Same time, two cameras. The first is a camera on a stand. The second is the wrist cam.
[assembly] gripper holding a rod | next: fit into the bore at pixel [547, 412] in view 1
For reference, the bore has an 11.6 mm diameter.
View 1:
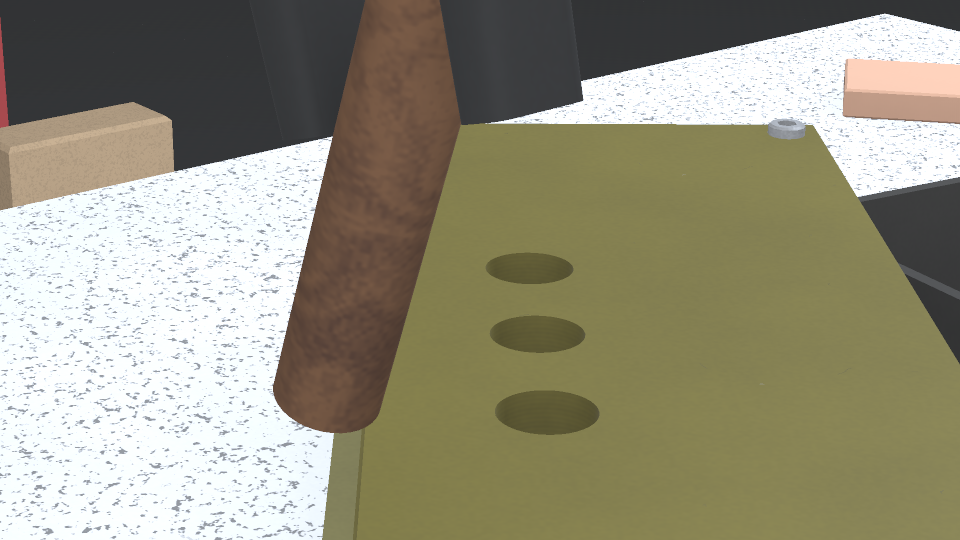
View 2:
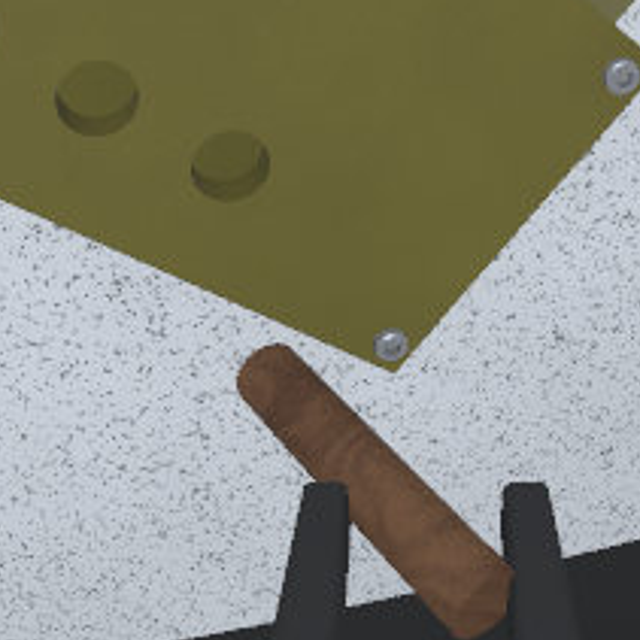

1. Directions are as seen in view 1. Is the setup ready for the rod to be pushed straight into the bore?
No. Swing the rod's back end 13 degrees left and 15 degrees away from the camera, pivoting on its tip. Move the rod 23 mm right and 20 mm away from the camera. Then push it straight in.
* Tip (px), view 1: (327, 396)
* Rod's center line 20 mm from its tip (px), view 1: (369, 235)
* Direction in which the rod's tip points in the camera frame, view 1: [-0.24, 0.79, 0.57]
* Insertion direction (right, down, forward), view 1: [-0.01, 0.93, 0.36]
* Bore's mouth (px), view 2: (230, 166)
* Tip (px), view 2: (267, 373)
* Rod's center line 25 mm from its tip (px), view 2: (356, 469)
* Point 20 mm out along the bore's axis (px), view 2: (250, 240)
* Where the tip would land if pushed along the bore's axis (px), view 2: (256, 330)
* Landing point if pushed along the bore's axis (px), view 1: (329, 496)

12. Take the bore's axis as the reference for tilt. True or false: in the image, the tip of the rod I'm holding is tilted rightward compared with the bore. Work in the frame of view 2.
False
